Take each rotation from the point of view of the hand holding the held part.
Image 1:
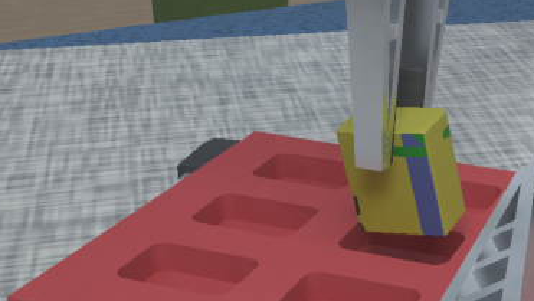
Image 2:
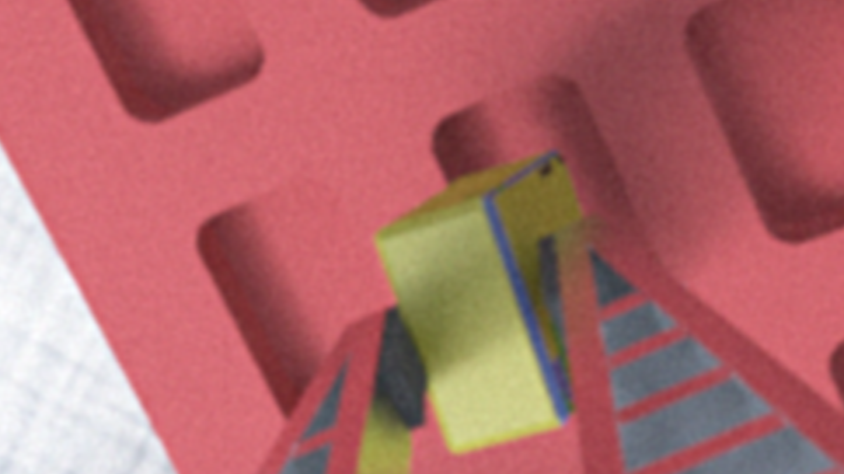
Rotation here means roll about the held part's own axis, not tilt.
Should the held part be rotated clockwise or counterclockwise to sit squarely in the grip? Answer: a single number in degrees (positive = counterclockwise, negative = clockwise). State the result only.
6.0
